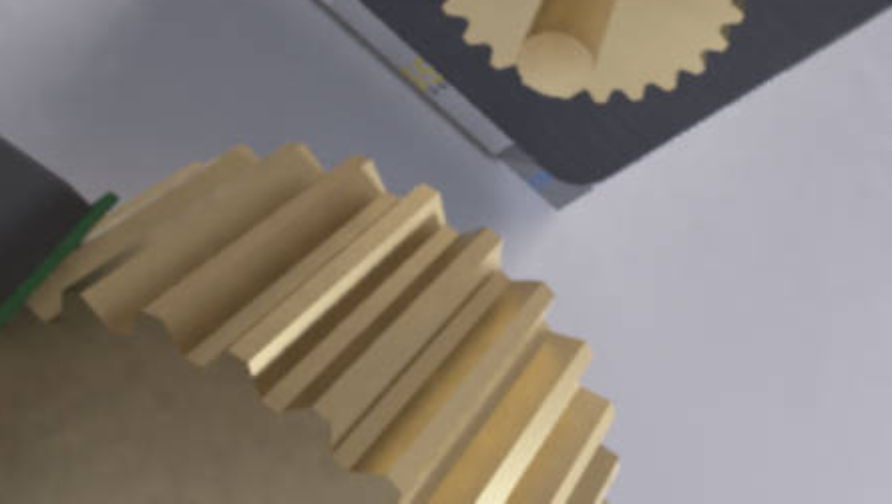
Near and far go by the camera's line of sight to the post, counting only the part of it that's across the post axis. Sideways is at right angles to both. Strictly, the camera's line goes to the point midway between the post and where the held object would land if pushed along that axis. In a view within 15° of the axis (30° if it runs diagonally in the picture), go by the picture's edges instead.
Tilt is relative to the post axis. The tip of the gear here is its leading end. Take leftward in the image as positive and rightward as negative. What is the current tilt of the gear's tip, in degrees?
-18°
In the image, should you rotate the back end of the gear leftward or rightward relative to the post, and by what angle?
Rightward, 18°
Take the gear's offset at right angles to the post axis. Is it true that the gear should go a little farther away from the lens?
No
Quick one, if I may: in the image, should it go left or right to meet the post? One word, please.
right
